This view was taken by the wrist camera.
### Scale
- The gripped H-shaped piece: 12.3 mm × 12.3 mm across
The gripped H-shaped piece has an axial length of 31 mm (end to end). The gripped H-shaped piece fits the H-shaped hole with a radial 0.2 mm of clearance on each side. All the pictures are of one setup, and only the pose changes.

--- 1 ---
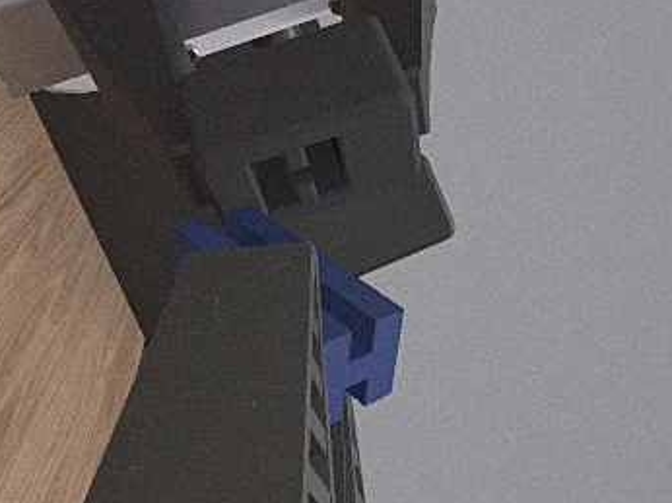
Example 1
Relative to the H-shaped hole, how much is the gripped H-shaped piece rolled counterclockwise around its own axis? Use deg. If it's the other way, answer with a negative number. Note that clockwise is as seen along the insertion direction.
-27
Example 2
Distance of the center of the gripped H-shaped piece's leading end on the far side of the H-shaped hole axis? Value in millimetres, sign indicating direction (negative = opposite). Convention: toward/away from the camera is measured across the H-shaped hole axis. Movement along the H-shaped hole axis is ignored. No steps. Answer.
2

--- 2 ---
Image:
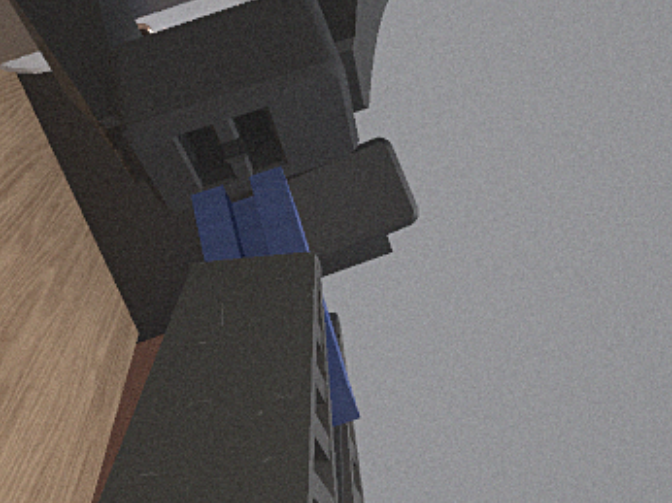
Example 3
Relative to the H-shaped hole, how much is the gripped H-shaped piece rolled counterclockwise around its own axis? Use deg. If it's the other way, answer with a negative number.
0
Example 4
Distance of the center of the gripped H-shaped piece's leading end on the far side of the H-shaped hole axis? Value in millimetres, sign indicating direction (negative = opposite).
0

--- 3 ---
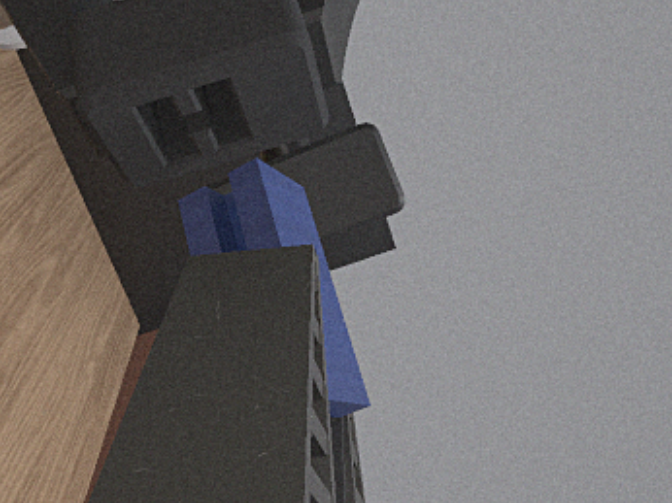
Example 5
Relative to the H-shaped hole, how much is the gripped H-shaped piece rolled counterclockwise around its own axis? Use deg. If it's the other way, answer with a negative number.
21
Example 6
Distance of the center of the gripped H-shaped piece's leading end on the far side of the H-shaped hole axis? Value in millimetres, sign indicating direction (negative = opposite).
2

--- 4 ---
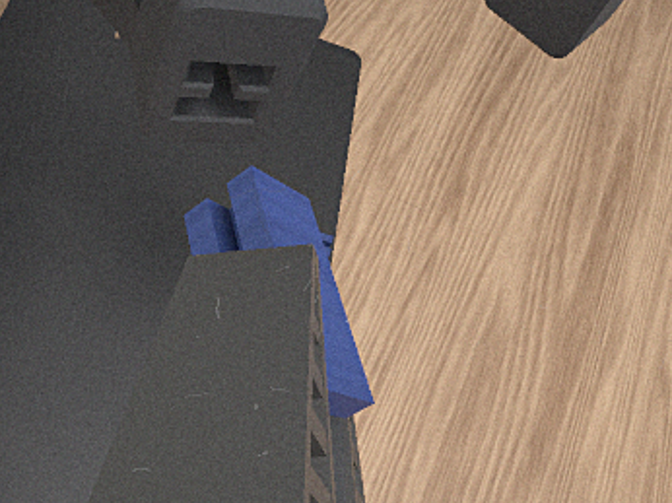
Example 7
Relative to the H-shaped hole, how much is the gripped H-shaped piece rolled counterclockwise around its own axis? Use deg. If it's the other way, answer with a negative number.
-33
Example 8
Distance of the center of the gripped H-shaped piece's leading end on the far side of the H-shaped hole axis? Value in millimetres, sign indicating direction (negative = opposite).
0

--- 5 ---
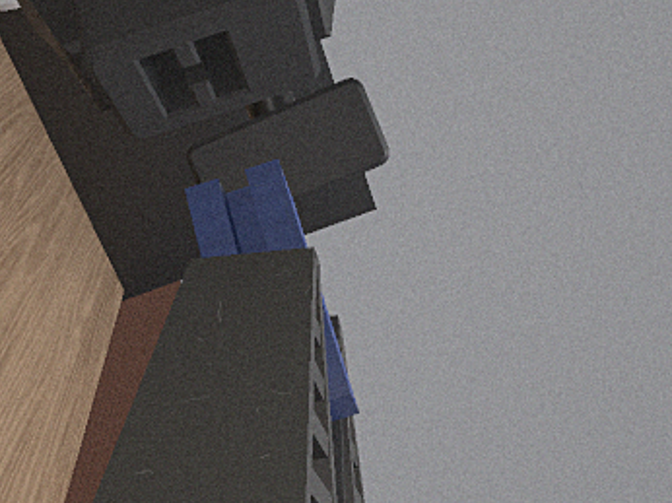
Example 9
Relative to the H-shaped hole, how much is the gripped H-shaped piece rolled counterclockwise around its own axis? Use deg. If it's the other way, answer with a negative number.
0
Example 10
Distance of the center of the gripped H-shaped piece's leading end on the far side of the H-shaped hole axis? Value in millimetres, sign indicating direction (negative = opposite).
1

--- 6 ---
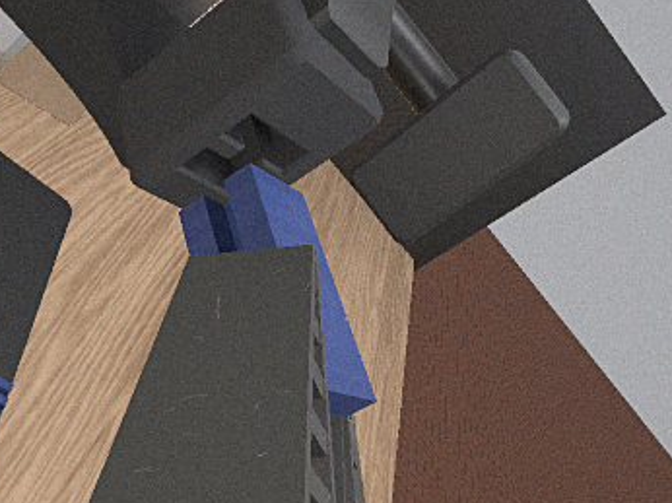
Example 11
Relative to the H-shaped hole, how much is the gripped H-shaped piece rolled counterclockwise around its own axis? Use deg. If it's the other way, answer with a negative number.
-2
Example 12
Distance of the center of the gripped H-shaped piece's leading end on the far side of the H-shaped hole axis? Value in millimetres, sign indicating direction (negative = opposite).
1

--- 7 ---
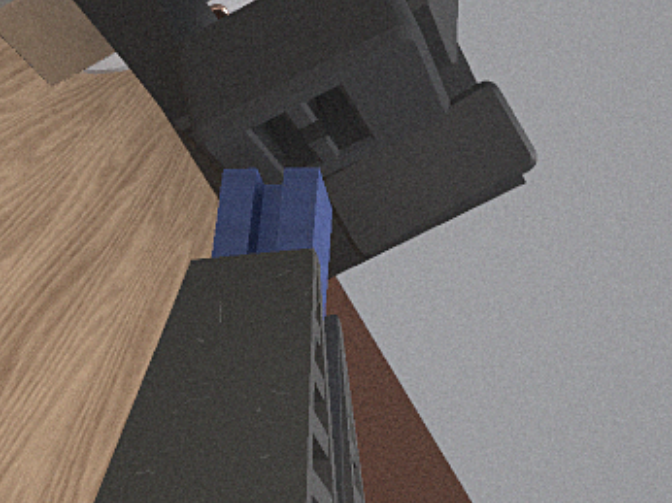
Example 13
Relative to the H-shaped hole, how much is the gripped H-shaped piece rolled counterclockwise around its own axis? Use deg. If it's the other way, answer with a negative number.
-13
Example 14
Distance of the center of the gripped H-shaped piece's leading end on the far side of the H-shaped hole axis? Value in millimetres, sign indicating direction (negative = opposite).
2

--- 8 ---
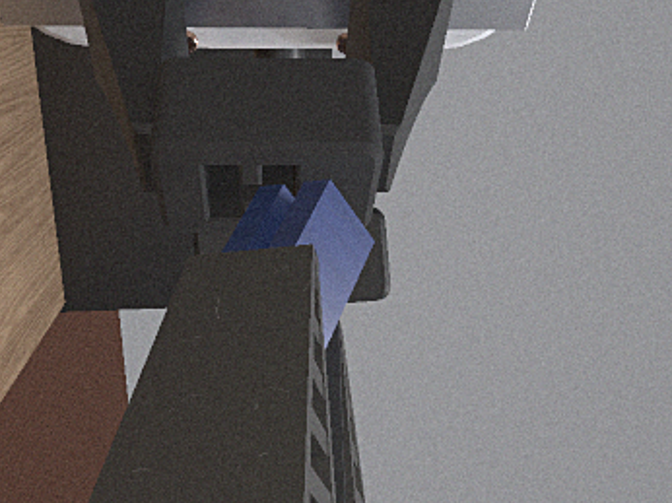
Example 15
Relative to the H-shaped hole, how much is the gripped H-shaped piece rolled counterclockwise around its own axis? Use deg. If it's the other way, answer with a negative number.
36
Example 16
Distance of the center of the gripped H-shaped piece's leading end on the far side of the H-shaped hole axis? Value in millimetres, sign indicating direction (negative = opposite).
-3
